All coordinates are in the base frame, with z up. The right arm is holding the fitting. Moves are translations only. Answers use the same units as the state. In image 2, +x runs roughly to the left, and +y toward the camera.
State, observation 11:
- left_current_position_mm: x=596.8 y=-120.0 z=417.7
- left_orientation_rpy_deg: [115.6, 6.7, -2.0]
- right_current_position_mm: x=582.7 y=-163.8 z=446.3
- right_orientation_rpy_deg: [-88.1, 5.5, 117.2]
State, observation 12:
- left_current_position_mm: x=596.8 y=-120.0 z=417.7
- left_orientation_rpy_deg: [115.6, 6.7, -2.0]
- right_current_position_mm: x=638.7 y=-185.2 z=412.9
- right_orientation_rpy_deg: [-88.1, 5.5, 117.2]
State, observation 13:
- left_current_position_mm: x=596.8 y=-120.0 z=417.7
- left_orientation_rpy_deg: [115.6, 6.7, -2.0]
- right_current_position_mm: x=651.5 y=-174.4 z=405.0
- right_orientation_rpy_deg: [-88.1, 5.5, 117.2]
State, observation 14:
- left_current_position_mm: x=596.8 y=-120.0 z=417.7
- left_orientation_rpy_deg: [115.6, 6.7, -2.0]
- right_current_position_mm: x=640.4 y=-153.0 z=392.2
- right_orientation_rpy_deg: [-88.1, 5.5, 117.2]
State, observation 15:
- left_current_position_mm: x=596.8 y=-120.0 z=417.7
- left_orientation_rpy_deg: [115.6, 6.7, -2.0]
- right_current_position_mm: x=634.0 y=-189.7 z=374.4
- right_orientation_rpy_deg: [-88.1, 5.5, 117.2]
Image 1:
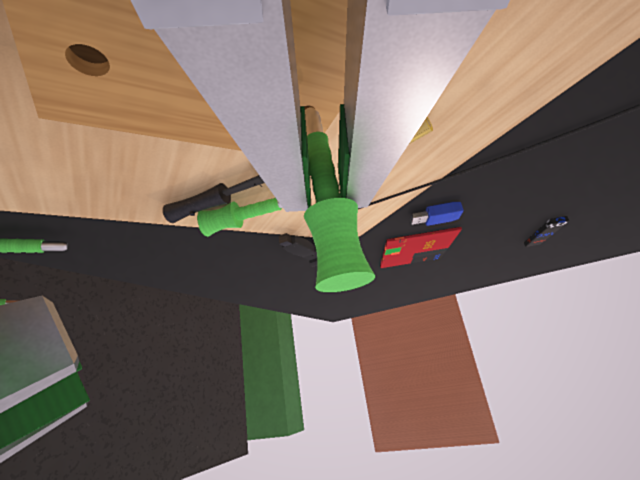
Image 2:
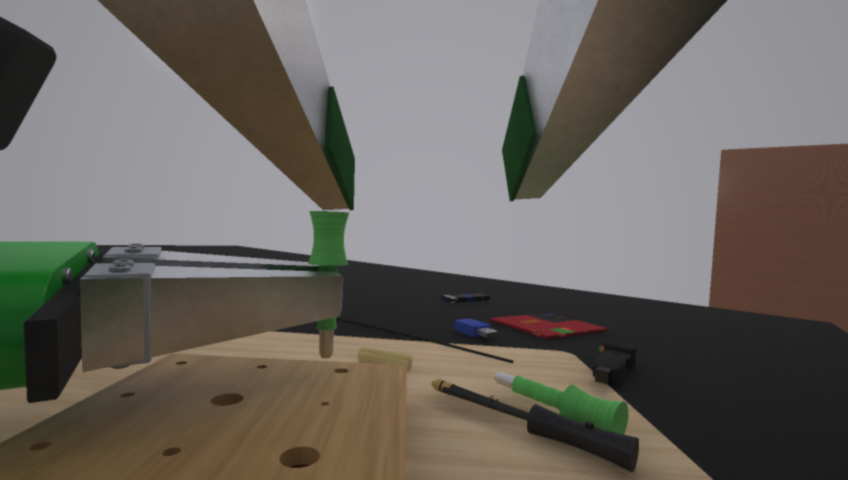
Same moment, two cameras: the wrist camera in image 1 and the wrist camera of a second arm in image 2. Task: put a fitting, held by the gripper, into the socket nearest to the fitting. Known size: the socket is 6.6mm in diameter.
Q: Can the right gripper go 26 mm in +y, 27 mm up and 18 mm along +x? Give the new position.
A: x=652.0 y=-163.7 z=401.4
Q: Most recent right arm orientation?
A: [-88.1, 5.5, 117.2]
